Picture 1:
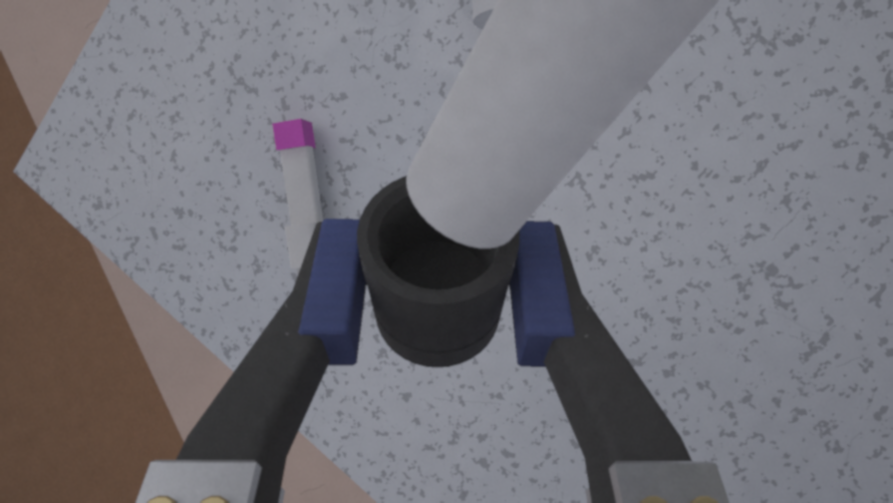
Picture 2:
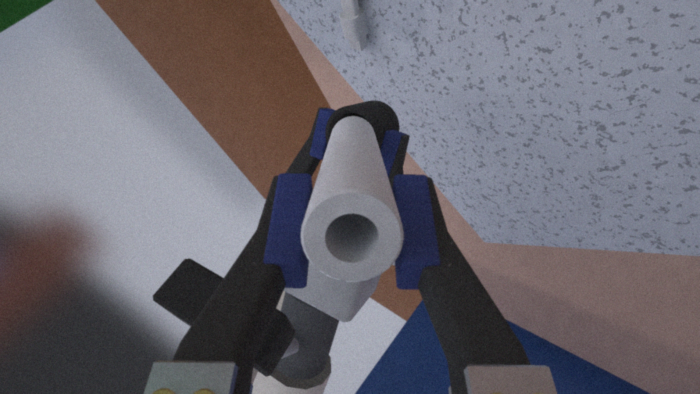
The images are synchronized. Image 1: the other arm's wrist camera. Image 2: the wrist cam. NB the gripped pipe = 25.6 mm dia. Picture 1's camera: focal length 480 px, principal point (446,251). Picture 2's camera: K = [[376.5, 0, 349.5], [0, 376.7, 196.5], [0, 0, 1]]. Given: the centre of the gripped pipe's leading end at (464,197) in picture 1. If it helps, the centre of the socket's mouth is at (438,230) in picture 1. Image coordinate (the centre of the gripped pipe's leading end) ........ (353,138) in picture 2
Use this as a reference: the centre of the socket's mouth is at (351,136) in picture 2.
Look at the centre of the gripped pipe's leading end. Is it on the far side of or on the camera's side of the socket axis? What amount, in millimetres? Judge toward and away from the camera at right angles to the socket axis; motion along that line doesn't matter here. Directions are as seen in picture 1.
2.0 mm to the far side
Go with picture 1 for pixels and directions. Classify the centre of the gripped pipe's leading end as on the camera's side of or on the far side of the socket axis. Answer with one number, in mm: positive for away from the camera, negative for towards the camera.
+2.0
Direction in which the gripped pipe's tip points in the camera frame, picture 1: [-0.43, 0.58, 0.70]
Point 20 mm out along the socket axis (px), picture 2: (335,142)
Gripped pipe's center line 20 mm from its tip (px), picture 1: (515,123)
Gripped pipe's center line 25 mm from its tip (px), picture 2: (352,148)
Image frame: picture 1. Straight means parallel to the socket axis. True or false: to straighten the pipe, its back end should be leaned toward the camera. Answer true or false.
true
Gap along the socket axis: 9.3 mm
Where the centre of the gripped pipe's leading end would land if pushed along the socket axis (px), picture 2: (359,136)
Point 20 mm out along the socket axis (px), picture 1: (439,168)
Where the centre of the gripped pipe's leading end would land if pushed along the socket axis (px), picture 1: (462,224)
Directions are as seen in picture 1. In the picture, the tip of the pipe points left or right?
left
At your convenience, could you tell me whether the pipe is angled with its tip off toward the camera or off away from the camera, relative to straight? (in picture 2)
Away
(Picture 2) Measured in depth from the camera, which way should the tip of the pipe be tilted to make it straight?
Toward the camera
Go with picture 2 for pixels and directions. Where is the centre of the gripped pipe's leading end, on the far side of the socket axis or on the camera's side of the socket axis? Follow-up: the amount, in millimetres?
5.3 mm to the camera's side
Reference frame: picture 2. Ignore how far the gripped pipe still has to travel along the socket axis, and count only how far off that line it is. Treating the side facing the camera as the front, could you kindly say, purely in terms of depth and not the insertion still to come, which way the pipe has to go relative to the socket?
Toward the back
